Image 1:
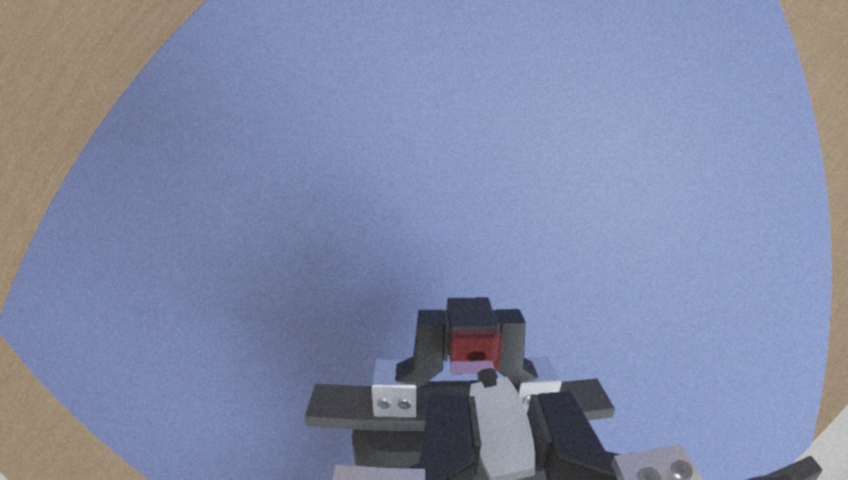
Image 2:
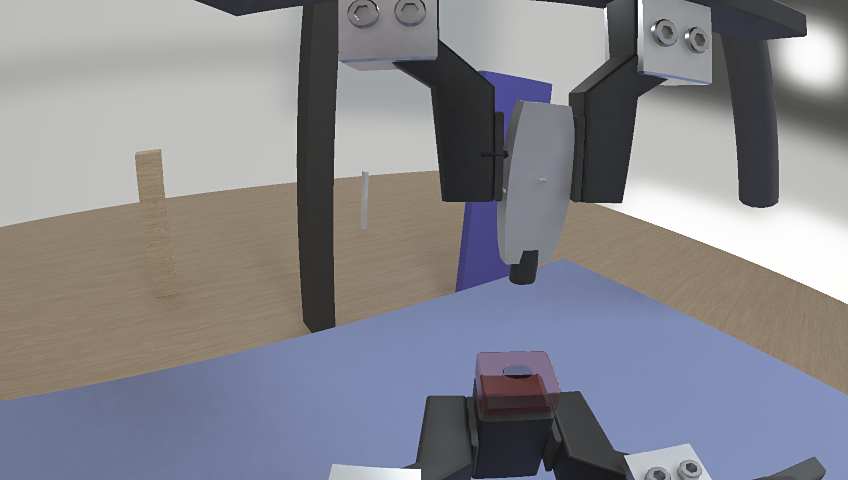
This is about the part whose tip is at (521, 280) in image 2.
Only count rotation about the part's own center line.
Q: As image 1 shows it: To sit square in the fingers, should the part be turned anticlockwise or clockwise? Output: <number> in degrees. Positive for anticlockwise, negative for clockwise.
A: -12
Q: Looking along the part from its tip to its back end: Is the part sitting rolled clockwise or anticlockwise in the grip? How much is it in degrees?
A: clockwise, 12 degrees
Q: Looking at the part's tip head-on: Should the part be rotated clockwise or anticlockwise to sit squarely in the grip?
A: anticlockwise
